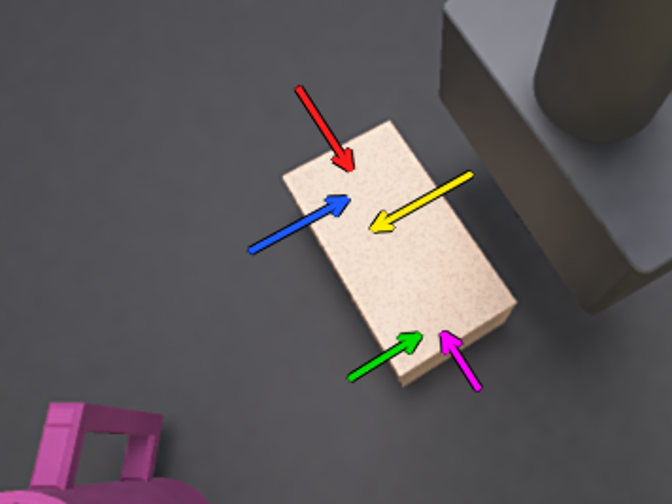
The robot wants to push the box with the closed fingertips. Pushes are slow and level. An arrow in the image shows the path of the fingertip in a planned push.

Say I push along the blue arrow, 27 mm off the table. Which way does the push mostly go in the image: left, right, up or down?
right

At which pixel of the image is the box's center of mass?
(396, 251)

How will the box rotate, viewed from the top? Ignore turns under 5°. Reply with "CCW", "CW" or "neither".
CW
